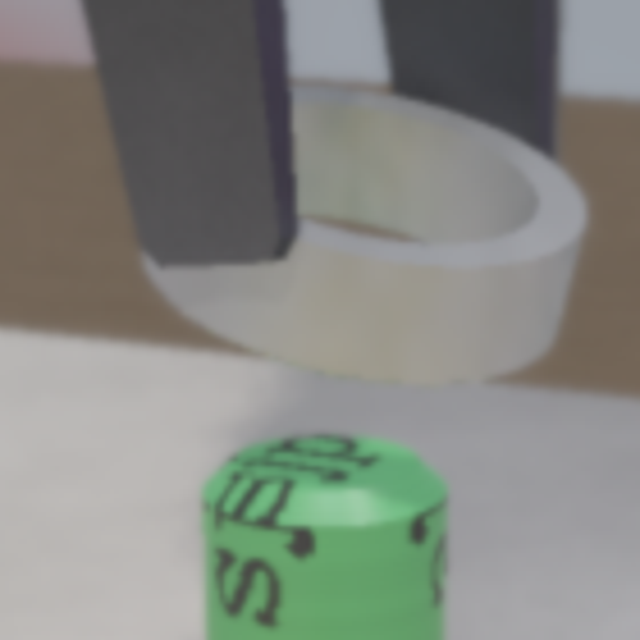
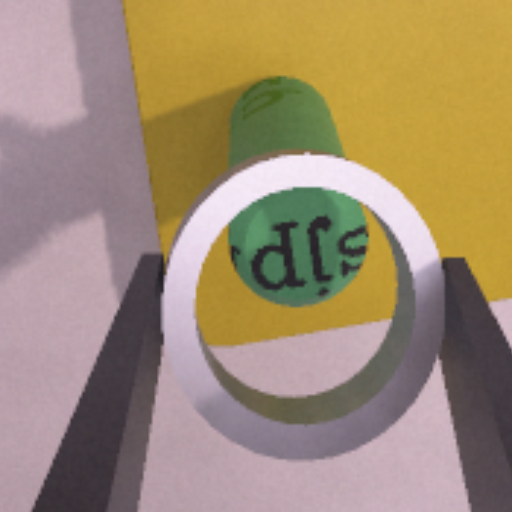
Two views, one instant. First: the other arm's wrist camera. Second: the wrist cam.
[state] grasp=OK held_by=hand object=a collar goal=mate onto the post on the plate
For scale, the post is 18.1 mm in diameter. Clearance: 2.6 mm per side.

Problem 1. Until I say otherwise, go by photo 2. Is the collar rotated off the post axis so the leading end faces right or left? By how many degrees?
Left, 5°

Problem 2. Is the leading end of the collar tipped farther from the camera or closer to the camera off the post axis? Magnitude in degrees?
Farther, 15°

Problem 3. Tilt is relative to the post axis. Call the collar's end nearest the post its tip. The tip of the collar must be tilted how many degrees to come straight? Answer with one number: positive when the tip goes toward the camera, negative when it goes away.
+15°

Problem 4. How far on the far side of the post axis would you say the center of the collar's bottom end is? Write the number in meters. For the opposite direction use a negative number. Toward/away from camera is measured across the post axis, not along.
-0.0016

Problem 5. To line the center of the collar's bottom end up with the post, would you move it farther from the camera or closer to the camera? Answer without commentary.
Farther
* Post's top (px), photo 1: (324, 462)
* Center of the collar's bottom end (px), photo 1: (350, 286)
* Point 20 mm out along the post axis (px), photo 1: (323, 188)
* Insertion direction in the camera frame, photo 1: [0.01, 0.92, 0.38]
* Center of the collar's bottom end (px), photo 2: (296, 285)
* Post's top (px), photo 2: (299, 246)
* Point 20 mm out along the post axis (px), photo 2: (313, 329)
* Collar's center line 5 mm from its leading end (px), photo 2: (301, 294)
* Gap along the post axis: 0.0130 m
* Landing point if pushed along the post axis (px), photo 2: (289, 235)
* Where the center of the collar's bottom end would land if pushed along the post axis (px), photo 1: (350, 460)

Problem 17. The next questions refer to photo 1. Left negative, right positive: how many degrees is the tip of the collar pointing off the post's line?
-11°

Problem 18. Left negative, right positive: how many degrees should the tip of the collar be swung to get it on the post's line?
11°
